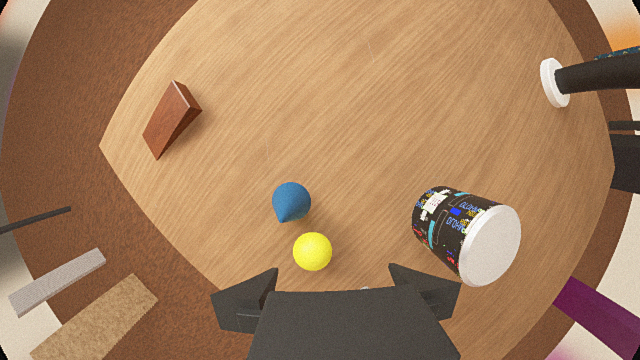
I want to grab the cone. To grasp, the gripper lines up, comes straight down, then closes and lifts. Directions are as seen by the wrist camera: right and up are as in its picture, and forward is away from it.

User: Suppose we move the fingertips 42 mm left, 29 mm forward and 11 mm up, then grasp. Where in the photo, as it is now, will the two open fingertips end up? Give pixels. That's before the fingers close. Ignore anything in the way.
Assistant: (239, 243) and (334, 244)

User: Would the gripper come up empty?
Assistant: Yes.

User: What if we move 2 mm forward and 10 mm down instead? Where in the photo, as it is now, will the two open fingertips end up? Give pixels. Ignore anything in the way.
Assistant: (279, 279) and (386, 275)
